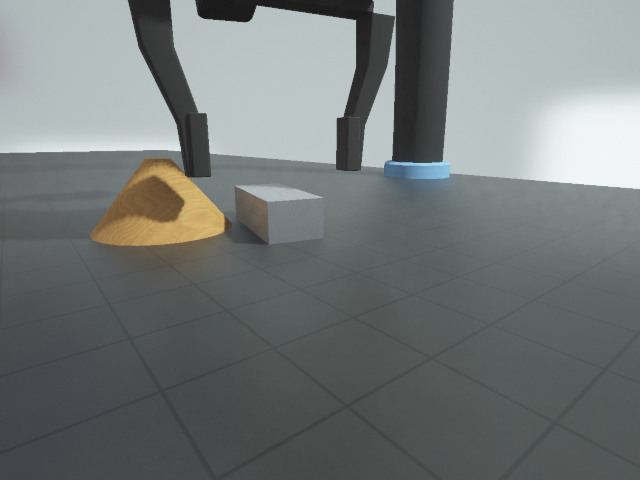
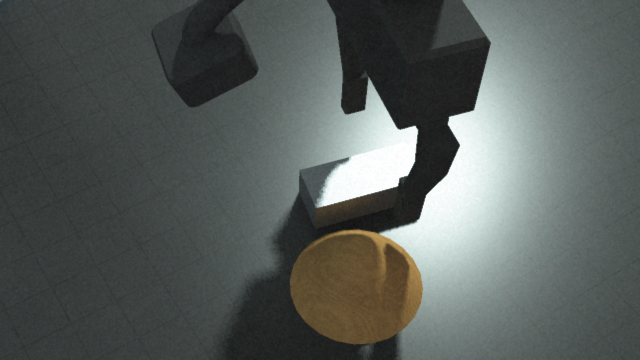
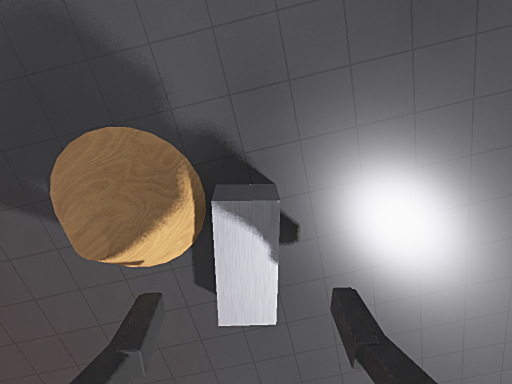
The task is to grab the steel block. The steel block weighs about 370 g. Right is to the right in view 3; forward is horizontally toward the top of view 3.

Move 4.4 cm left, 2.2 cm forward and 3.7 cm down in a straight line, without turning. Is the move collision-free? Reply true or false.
false
